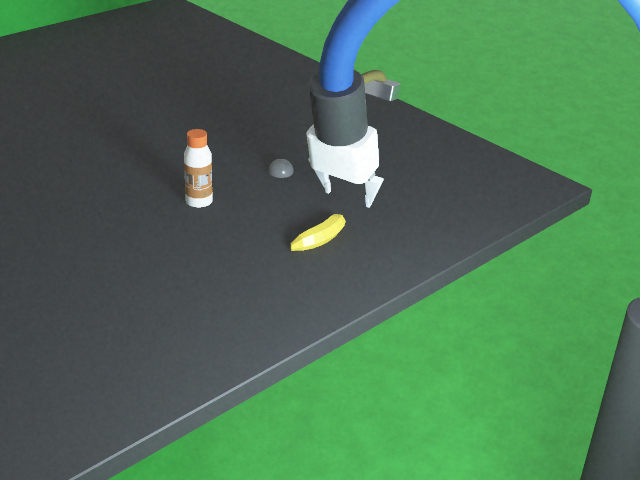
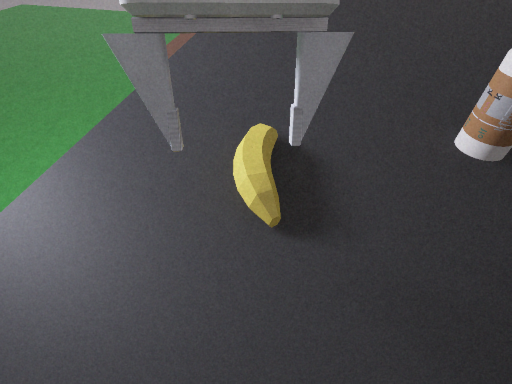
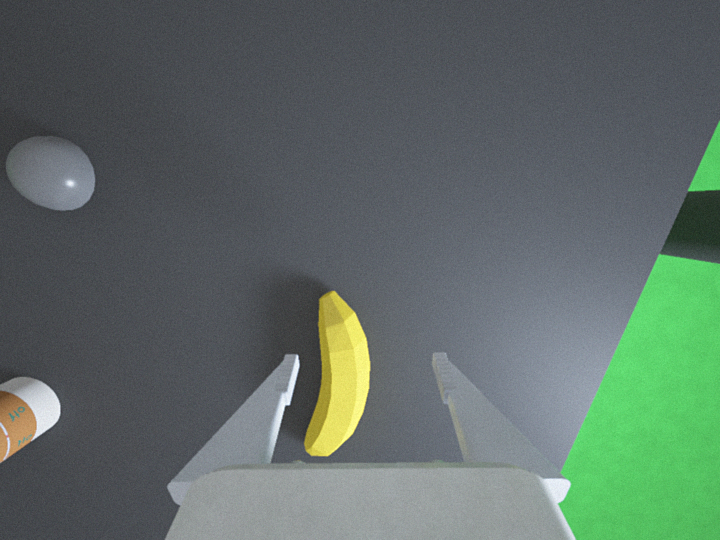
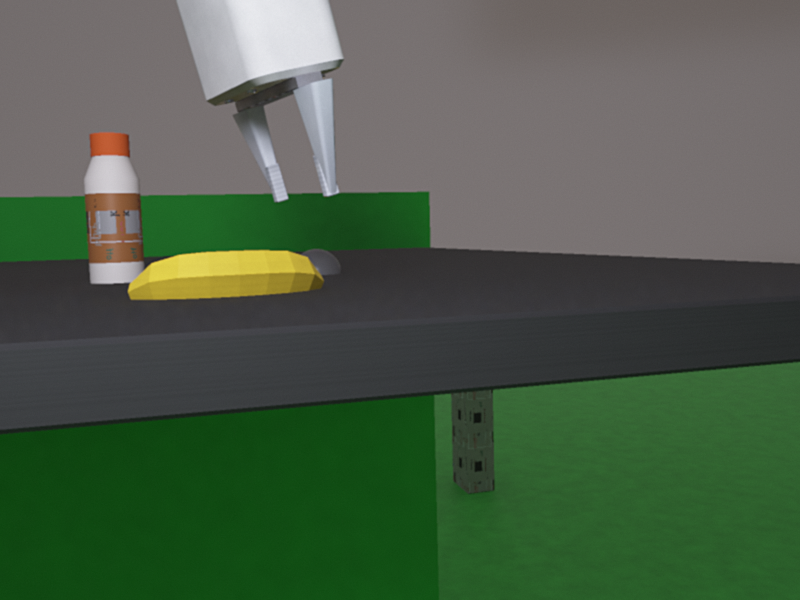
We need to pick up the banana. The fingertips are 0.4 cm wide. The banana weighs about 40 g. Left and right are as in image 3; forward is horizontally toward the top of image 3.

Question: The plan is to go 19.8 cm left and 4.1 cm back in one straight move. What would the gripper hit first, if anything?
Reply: The bottle
